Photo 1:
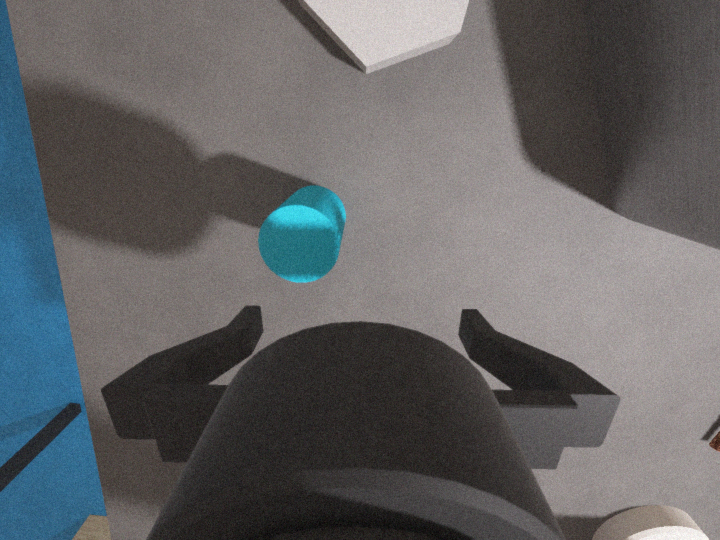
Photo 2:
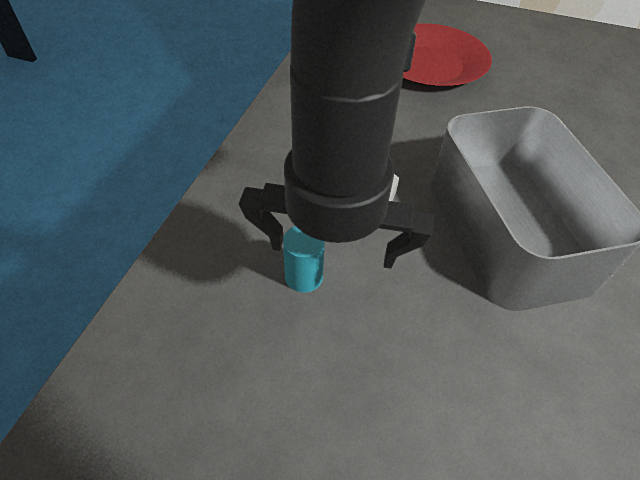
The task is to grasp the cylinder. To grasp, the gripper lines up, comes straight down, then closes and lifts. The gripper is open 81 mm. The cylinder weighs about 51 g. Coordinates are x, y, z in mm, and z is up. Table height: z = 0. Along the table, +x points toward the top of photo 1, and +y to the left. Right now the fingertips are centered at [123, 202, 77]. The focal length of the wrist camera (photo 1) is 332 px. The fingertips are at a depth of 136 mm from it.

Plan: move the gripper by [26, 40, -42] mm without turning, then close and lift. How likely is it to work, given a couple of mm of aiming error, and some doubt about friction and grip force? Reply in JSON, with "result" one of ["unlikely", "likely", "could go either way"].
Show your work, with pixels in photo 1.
Open fingertips: [200, 228] and [363, 231]
Their height above the table: 35 mm
Way in: clear.
The fingers overlap it by 20 mm from their tips.
Width at the pads: 35 mm
Once gripped, the pads press on it head-on.
Weight: about 51 g
Center of mass: [308, 228], 1 mm horizontally from the middle of where it's gripped
The pads can hold that.
Answer: {"result": "likely"}
